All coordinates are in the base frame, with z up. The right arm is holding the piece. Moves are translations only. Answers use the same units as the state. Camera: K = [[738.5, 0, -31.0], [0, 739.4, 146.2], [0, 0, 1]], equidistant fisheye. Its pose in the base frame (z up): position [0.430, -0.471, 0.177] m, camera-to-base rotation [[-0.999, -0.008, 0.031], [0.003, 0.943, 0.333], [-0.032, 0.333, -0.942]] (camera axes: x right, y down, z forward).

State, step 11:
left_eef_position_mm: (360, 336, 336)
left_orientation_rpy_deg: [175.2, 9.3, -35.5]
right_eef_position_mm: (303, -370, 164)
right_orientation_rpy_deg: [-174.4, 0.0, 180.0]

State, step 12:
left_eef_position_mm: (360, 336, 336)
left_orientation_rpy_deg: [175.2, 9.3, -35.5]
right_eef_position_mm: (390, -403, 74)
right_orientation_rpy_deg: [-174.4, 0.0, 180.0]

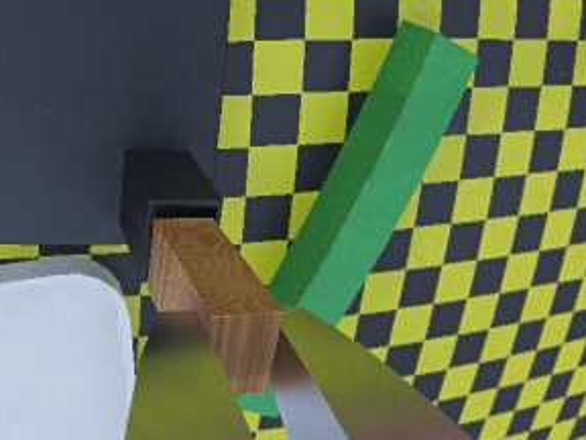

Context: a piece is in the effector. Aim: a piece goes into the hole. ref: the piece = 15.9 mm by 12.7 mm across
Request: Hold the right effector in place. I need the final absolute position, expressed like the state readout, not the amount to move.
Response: (390, -403, 74)

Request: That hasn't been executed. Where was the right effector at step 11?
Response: (303, -370, 164)

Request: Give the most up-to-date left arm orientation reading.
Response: [175.2, 9.3, -35.5]

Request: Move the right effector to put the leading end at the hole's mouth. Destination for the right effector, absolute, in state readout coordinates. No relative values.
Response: (388, -403, 70)
